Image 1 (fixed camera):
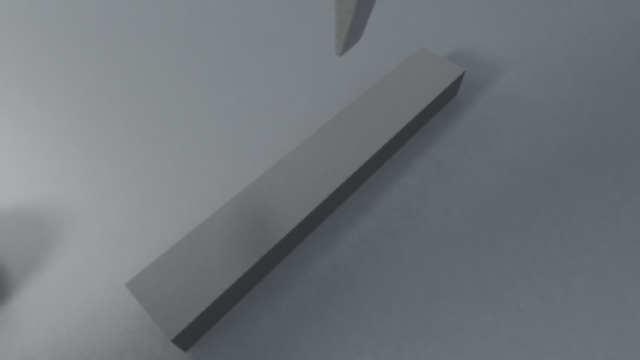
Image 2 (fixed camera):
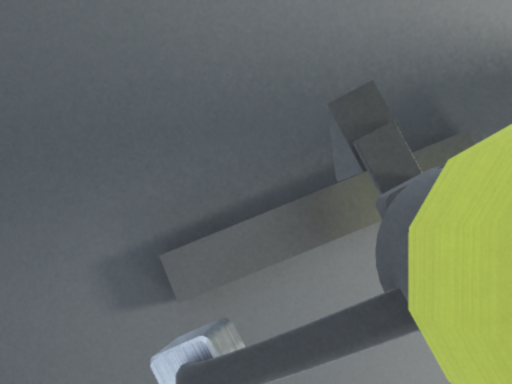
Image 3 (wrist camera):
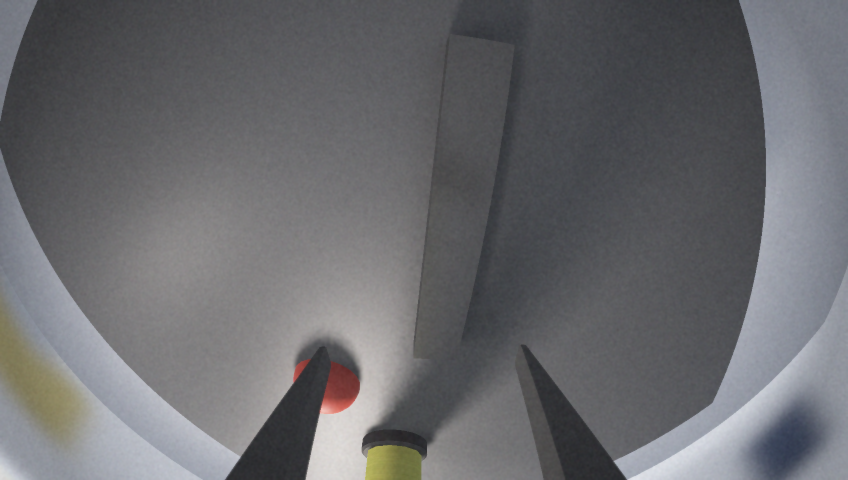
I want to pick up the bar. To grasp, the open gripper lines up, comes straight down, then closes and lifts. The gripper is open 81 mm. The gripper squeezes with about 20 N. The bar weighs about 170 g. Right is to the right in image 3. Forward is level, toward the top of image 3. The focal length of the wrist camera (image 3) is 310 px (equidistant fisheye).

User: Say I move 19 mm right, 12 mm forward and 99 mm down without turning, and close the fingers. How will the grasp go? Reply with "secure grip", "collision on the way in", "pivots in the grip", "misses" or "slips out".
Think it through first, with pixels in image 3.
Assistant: Open fingertips: (389, 230) and (509, 229)
Their height above the table: 13 mm
Way in: clear.
The fingers overlap it by 10 mm from their tips.
Width at the pads: 37 mm
Once gripped, the pads press on it about 5° from head-on.
Weight: about 170 g
Center of mass: (454, 225), 2 mm horizontally from the middle of where it's gripped
The pads can hold that.
Answer: secure grip

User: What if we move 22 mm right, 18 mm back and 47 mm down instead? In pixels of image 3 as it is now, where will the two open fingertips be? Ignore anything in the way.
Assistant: (389, 317) and (527, 313)

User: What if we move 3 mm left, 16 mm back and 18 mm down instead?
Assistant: (337, 350) and (497, 349)
